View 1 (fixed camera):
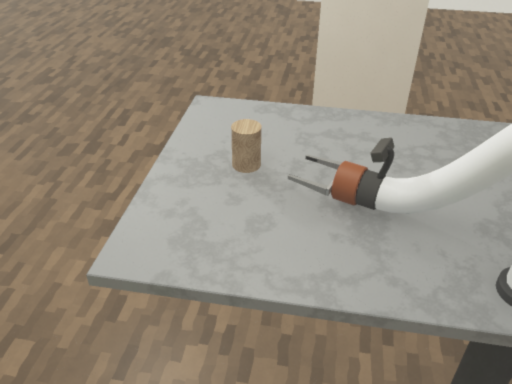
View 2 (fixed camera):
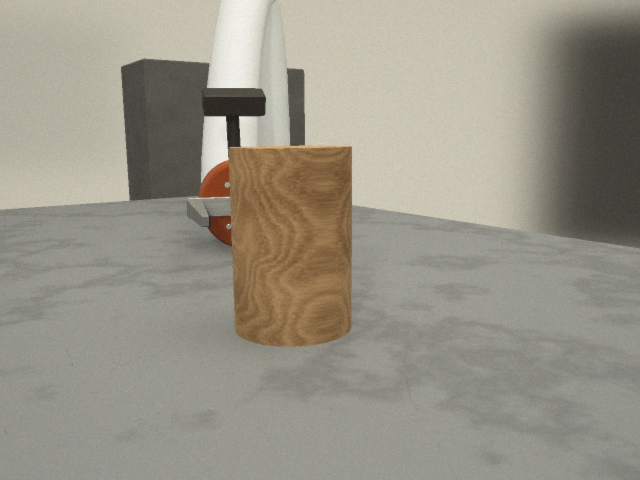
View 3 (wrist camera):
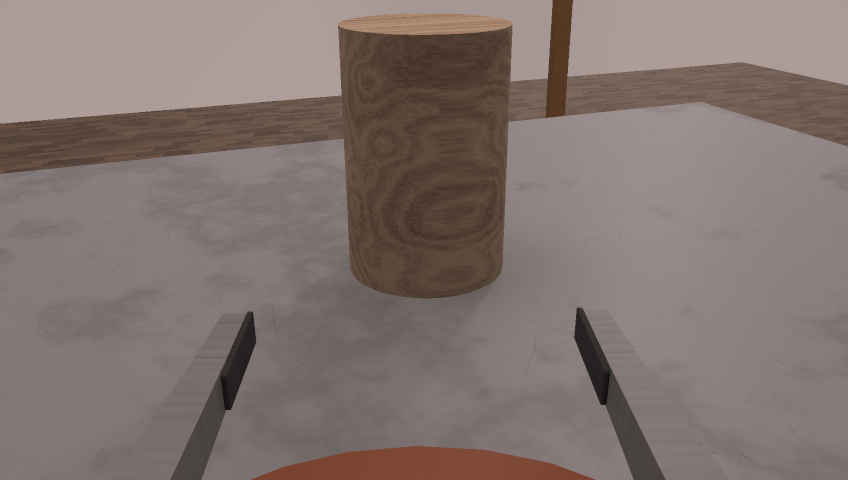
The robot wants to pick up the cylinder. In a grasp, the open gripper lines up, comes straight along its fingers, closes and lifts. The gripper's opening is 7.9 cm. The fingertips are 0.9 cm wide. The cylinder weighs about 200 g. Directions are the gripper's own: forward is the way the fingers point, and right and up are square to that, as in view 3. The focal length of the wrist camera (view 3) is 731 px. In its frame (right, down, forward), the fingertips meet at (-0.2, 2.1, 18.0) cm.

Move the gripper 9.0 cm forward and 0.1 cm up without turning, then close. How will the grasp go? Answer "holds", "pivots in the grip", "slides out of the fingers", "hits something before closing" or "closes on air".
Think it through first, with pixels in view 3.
Open fingertips: (304, 196) and (523, 193)
Their height above the table: 4.5 cm
Way in: clear.
Between the pads: nothing. They close 0.5 cm short of it.
Answer: closes on air
